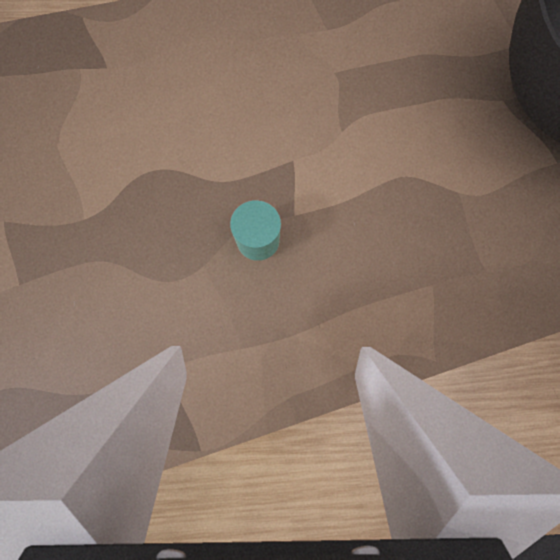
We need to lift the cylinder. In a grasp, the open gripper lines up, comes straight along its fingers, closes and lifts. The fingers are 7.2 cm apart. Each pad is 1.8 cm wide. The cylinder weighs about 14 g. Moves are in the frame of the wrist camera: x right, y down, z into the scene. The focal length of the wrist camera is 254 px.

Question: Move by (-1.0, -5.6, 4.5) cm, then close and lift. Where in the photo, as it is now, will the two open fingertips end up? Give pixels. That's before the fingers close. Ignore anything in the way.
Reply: (196, 241) and (317, 243)

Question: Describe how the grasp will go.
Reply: It's held firmly, and lifts cleanly.
